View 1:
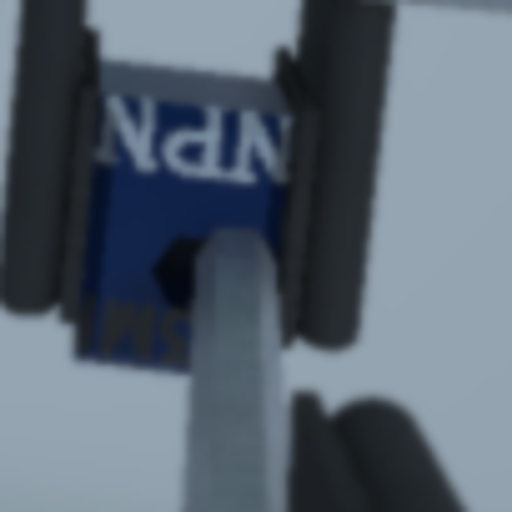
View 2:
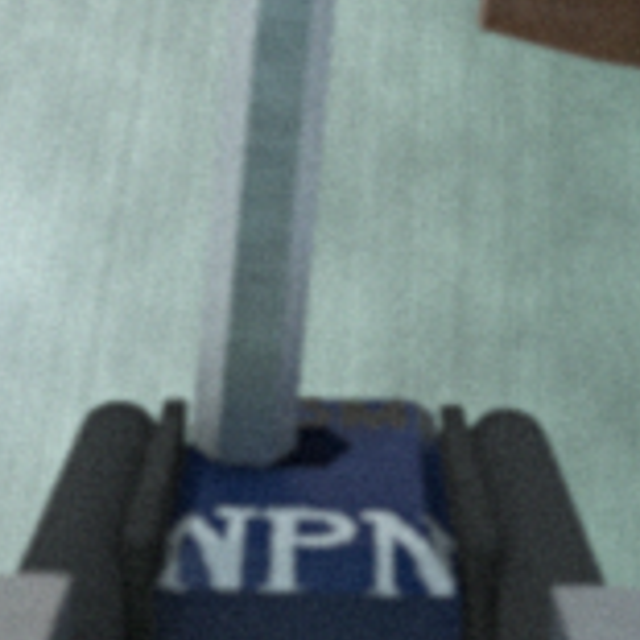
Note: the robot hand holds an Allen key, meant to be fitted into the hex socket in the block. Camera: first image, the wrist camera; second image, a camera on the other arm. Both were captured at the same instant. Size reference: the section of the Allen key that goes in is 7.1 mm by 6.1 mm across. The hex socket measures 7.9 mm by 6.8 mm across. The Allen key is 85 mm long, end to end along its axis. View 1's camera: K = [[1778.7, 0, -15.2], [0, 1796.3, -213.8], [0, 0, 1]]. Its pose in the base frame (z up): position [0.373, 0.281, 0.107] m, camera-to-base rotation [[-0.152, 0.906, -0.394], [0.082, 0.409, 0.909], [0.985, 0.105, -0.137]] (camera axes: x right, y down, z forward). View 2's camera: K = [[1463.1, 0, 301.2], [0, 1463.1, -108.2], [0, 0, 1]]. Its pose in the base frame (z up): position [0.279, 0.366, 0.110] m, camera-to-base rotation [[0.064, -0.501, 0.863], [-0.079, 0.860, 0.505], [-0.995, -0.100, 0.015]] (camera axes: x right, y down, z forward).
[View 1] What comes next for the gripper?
Swing the Allen key's back end 5° right, pivoting on its tip. Roll it 4° clockwise, as seen from its back end. Shift the Allen key 4 mm left and 1 mm farther from the camera. Then slide it straight in.
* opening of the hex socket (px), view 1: [192, 274]
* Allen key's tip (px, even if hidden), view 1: [236, 259]
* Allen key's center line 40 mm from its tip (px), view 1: [236, 457]
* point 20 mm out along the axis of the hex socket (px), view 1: [207, 353]
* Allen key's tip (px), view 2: [241, 449]
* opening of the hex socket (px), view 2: [297, 445]
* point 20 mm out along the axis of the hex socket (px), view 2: [300, 159]
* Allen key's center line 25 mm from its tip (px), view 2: [275, 81]
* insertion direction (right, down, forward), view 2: [-0.01, 1.00, 0.07]
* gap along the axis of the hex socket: 1 mm
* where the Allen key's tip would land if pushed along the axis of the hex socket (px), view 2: [241, 457]
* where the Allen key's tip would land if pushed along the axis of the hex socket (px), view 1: [235, 257]
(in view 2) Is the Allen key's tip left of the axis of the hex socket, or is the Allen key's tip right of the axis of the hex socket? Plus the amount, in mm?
left, 4 mm
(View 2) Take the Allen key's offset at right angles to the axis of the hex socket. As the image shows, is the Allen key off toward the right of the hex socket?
No
